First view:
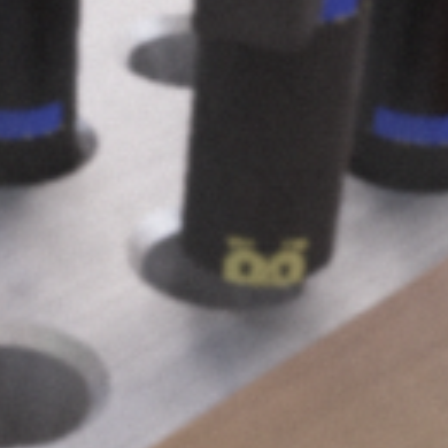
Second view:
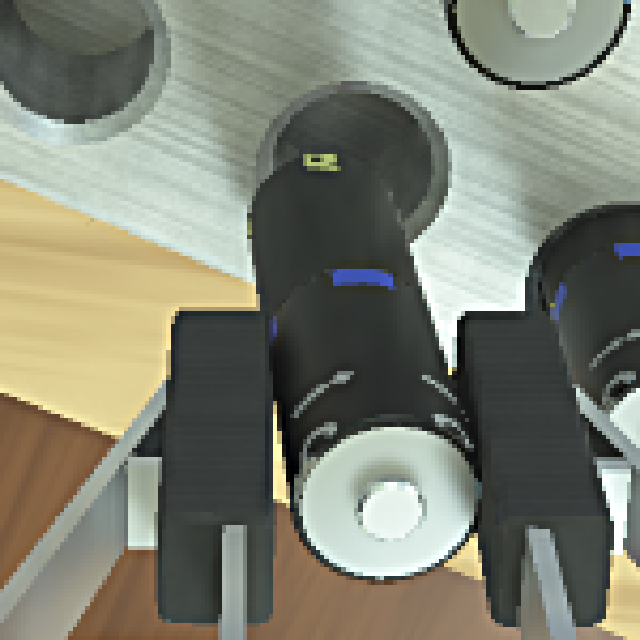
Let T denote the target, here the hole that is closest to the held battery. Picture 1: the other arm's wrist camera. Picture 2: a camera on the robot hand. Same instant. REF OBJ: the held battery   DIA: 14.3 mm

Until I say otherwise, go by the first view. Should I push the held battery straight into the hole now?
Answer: Not yet. Swing the held battery's rear end 4° to the near side, pivoting on its leading end. Shift the held battery 2.7 mm left and 3.7 mm to the far side. Then guide it straight in.
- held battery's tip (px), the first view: [255, 248]
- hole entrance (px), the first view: [224, 254]
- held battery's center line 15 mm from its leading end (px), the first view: [272, 98]
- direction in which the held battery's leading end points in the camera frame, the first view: [-0.01, 0.84, 0.54]
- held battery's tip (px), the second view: [321, 221]
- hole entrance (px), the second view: [352, 173]
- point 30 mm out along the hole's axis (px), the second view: [369, 317]
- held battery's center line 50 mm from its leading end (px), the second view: [389, 503]
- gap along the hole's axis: 3.3 mm
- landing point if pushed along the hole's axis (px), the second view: [320, 207]
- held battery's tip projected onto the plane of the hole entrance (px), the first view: [252, 278]
